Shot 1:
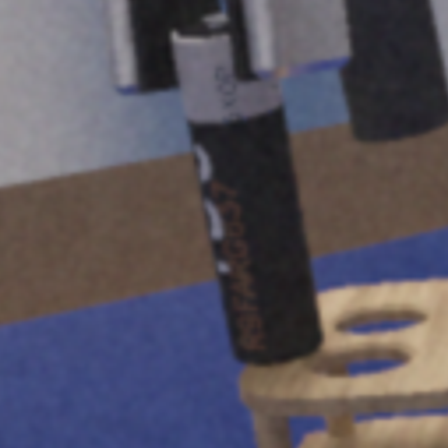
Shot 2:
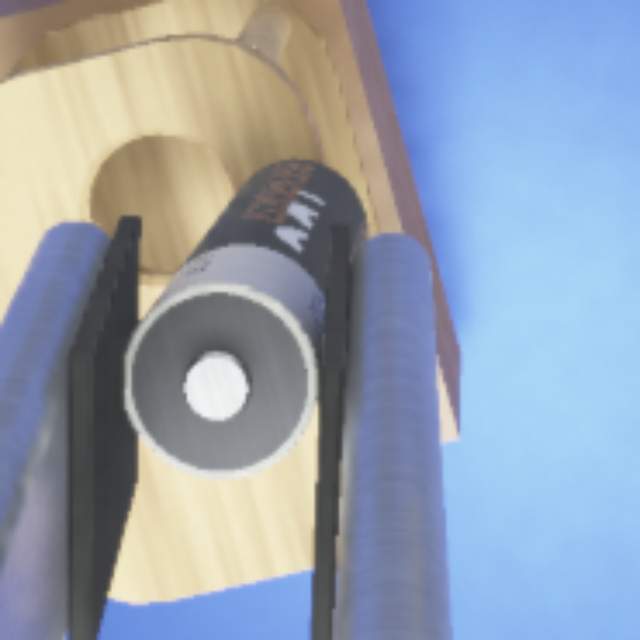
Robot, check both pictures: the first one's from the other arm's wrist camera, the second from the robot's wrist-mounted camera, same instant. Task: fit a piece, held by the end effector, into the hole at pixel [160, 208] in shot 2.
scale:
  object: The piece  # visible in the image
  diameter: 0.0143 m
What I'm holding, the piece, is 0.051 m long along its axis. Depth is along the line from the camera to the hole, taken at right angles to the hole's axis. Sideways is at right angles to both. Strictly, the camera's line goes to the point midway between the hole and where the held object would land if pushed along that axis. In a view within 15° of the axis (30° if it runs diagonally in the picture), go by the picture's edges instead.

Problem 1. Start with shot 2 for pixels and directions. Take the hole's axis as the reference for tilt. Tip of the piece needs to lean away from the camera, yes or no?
No
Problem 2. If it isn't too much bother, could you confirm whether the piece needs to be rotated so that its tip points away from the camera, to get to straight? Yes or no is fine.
No
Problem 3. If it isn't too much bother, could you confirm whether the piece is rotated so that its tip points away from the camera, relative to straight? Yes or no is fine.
Yes
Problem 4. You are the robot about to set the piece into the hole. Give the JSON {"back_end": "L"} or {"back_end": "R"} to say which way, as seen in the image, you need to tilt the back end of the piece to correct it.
{"back_end": "R"}
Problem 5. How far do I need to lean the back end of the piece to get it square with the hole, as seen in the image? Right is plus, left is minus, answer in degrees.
3°
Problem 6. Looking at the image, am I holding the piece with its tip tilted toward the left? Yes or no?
No
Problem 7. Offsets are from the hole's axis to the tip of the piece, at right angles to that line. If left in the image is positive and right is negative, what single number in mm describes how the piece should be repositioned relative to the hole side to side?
+13.6 mm
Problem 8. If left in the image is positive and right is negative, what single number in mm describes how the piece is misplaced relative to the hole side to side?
-13.6 mm
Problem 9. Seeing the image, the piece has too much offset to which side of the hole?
The right
